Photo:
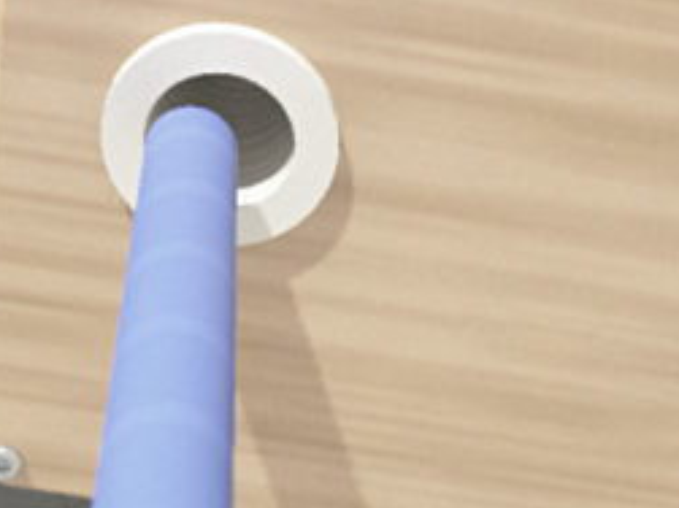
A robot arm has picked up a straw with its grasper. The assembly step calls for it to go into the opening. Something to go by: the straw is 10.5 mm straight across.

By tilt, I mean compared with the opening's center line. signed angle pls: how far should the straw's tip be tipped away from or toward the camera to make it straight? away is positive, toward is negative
-13°
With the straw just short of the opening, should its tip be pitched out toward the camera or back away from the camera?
Out toward the camera
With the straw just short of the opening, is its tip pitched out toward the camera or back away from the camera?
Back away from the camera
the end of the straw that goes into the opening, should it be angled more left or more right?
right
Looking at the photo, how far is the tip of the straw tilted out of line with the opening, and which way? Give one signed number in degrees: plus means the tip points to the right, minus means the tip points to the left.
-2°
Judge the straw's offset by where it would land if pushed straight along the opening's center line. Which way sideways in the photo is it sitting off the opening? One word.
left
